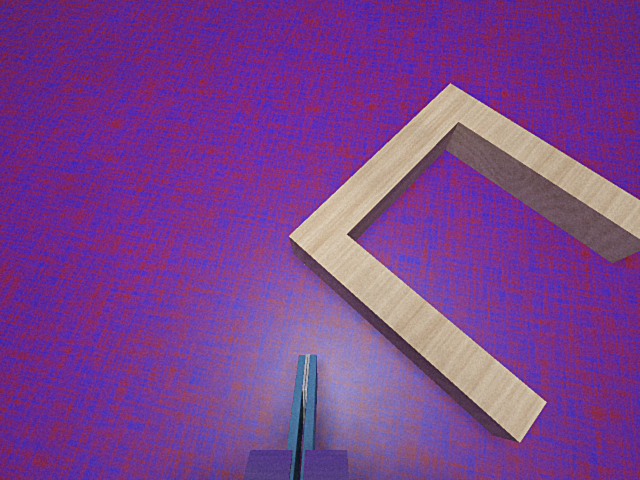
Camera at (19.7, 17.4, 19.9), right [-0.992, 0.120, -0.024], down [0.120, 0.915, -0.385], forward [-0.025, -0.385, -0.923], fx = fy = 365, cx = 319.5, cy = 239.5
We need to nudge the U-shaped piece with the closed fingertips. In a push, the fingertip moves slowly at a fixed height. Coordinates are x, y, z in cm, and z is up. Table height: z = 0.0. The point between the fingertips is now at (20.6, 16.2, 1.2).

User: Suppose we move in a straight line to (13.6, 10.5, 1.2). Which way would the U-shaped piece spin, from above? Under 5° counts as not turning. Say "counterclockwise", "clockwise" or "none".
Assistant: none
